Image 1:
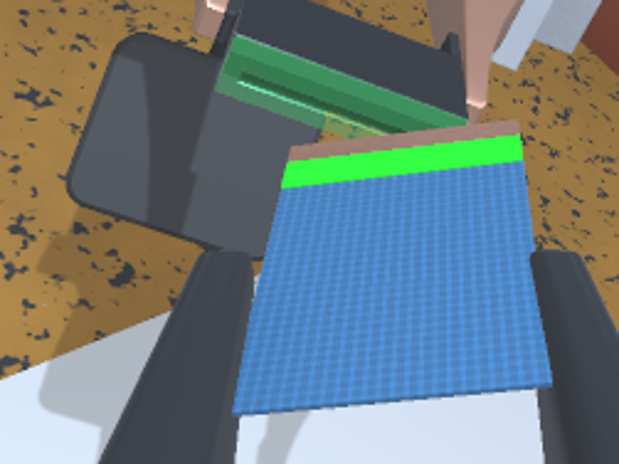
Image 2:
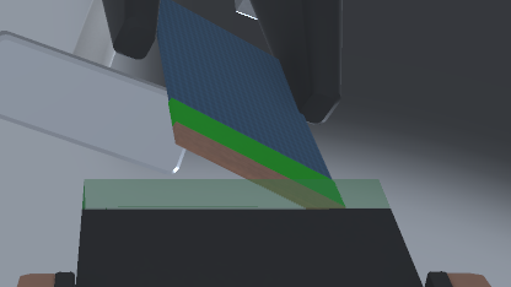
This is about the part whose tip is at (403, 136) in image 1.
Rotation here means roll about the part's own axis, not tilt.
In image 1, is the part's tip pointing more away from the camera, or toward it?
Away
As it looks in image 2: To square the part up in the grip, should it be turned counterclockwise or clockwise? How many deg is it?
9 deg counterclockwise
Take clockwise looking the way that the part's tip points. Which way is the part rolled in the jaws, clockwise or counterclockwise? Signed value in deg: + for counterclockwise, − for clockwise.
9
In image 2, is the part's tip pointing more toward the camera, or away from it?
Toward
